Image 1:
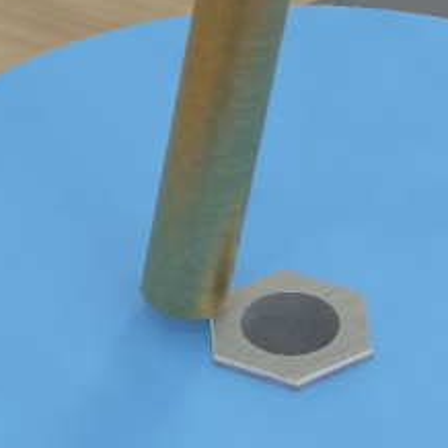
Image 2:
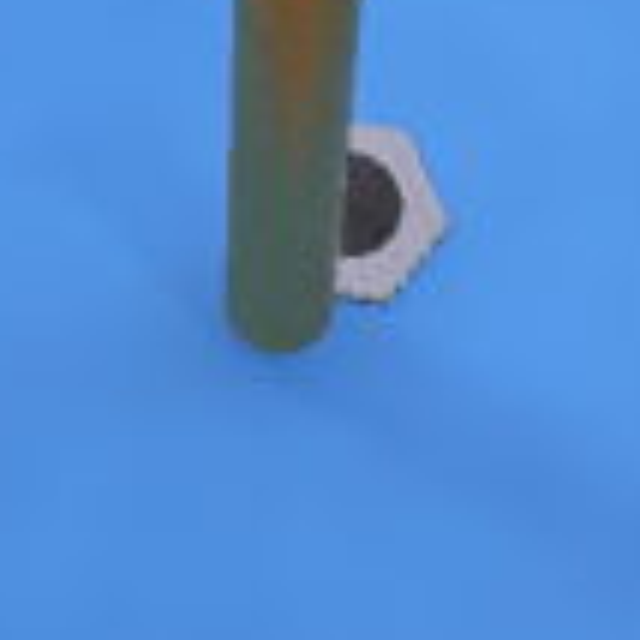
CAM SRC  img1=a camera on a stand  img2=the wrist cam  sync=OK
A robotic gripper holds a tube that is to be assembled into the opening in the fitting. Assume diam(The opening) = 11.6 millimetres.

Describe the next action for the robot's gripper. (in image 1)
Swing the tube's top 9° left, pivoting on its tip. Shift the tube 12.3 mm right and 3.8 mm toward the camera. Then guide it straight in.
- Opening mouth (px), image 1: (290, 323)
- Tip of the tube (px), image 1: (184, 292)
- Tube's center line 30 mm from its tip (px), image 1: (225, 84)
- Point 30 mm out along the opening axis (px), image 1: (293, 116)
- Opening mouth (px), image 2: (344, 203)
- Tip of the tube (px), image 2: (279, 304)
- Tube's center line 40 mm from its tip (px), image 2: (296, 23)
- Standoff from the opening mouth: 1.6 mm
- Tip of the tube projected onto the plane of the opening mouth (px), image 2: (279, 311)
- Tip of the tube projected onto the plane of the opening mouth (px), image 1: (184, 302)
